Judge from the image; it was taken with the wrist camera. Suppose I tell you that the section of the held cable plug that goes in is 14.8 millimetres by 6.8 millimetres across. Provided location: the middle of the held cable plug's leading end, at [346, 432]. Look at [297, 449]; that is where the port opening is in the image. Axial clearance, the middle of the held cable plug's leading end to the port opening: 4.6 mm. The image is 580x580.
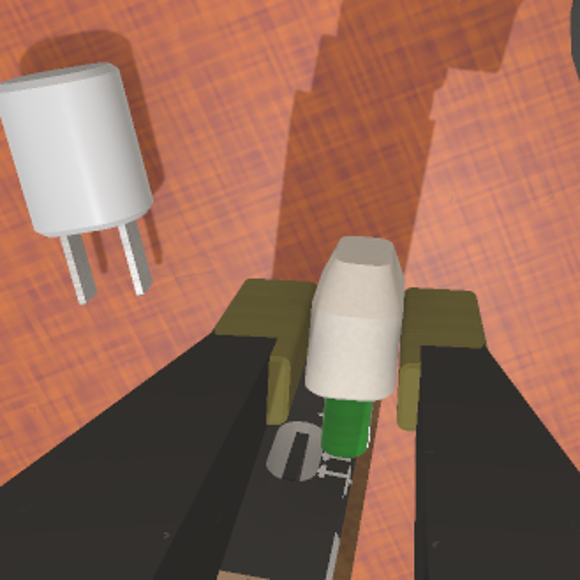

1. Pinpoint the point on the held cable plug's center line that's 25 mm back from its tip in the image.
[363, 271]
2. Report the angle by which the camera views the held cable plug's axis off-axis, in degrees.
62°
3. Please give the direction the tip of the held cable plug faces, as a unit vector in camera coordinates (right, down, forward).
[-0.12, 0.97, 0.19]
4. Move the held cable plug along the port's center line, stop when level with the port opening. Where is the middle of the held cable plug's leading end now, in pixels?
[340, 459]
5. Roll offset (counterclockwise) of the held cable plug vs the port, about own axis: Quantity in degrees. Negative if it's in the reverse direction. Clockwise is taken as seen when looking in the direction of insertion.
+2
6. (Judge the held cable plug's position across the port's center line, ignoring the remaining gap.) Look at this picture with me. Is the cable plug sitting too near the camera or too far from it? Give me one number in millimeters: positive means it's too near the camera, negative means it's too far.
+0.7 mm
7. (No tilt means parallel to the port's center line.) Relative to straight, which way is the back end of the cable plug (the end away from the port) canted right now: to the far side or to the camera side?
Far side
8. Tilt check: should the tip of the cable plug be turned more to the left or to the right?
left
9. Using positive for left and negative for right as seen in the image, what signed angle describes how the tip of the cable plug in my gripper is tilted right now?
-6°
